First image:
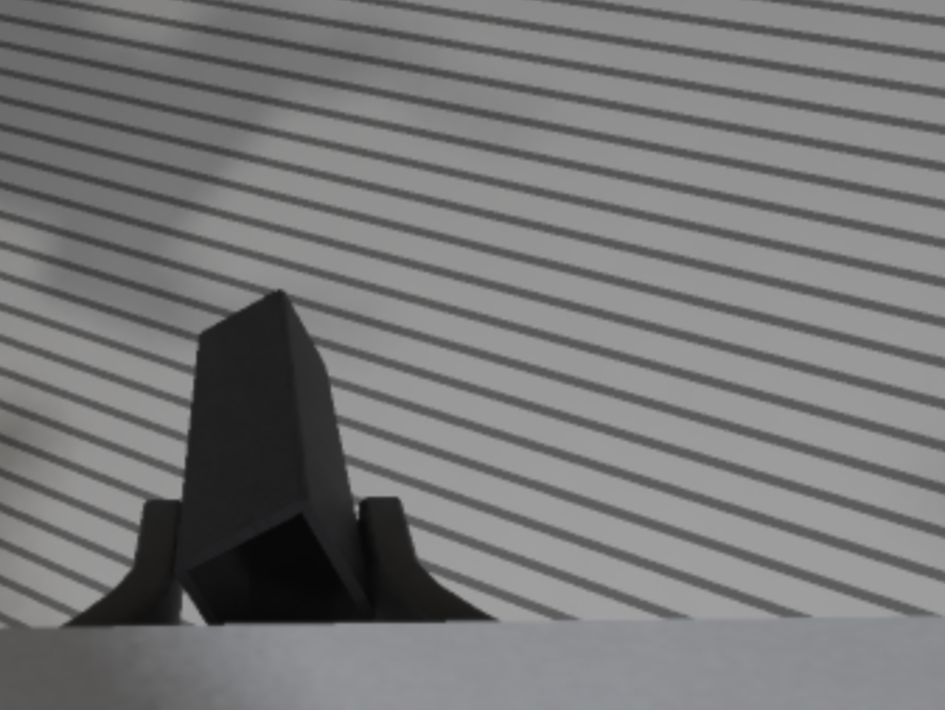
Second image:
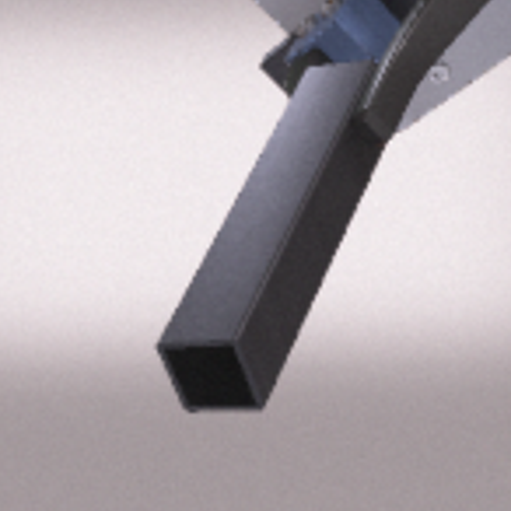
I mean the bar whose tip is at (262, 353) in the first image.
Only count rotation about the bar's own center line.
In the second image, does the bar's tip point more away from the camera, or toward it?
toward
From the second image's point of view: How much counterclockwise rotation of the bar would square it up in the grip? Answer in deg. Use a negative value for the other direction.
29
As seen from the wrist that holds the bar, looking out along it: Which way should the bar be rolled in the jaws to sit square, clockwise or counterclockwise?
clockwise
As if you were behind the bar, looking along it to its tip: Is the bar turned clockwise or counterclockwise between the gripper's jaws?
counterclockwise
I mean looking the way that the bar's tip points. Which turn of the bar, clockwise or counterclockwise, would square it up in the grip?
clockwise
